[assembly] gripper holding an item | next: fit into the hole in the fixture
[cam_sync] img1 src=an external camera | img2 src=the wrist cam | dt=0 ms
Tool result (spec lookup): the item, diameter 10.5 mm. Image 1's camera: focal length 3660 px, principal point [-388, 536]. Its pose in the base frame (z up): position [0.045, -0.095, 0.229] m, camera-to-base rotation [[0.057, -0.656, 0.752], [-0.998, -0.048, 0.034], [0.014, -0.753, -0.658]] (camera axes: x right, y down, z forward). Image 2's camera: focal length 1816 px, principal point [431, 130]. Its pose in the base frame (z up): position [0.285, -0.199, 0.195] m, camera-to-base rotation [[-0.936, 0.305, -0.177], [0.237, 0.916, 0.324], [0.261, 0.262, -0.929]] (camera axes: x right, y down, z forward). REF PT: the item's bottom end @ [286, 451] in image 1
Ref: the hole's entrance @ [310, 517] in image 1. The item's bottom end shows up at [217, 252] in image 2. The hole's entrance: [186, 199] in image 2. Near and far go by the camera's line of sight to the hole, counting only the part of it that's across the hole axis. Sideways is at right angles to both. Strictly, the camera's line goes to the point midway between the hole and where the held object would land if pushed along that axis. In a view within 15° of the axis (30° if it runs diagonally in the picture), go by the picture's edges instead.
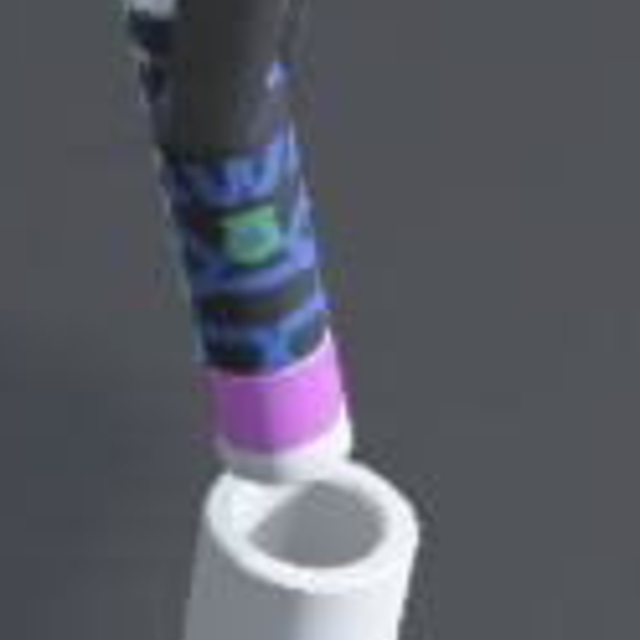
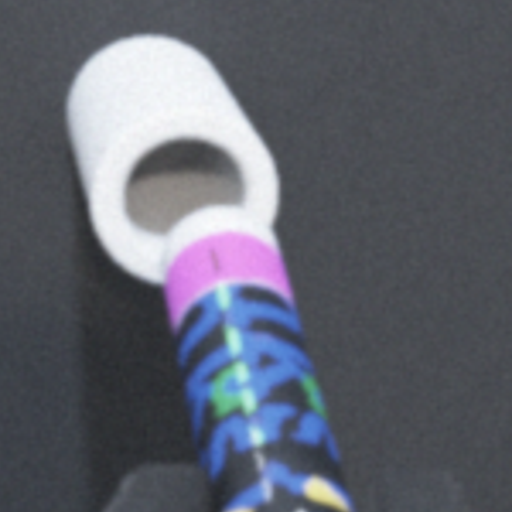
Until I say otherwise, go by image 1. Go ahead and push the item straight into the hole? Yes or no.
No. Swing the item's back end 17° right, pivoting on its tip. Shift the item 2.9 mm right and 1.6 mm away from the camera. Then slide it straight in.
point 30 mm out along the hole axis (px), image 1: [364, 225]
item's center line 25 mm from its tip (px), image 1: [233, 193]
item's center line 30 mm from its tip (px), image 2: [273, 480]
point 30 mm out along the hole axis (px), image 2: [237, 312]
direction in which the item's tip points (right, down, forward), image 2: [-0.24, -0.54, 0.81]
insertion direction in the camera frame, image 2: [-0.26, -0.26, 0.93]
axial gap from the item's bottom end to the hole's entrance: 7.8 mm
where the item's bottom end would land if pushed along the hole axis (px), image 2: [205, 226]
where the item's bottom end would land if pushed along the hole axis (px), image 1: [273, 523]

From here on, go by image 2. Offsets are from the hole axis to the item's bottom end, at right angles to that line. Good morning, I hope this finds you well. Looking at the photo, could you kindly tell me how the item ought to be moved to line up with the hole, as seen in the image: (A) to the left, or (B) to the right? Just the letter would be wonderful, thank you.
A

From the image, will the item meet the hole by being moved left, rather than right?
Yes
